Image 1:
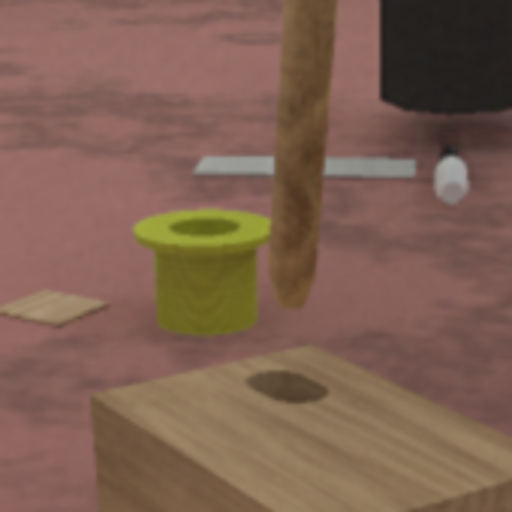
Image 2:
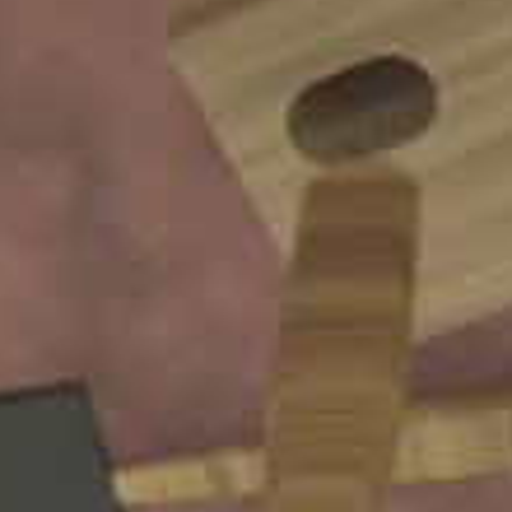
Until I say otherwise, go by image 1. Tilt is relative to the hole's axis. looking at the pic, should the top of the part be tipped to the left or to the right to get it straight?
left
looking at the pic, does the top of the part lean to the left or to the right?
right
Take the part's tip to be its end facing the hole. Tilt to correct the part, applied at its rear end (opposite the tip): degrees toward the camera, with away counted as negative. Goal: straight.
3°
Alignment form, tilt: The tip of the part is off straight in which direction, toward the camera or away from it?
The tip is off straight by 3° toward the camera.
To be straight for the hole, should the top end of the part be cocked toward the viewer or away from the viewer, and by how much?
Toward the viewer, 3°
